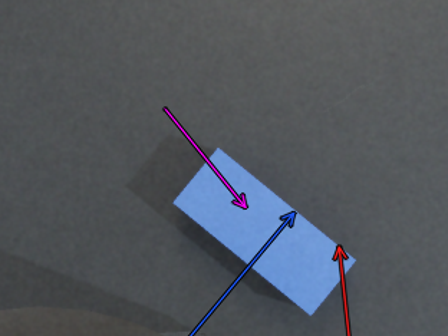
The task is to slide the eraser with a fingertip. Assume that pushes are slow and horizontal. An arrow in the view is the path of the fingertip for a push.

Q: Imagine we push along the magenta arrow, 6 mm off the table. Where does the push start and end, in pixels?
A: From (165, 108) to (245, 207)

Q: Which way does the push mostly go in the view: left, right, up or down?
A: down

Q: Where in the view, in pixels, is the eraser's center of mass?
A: (265, 231)

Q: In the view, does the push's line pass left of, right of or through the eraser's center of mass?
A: Through it

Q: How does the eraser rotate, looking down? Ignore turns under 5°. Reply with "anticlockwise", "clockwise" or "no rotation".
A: no rotation
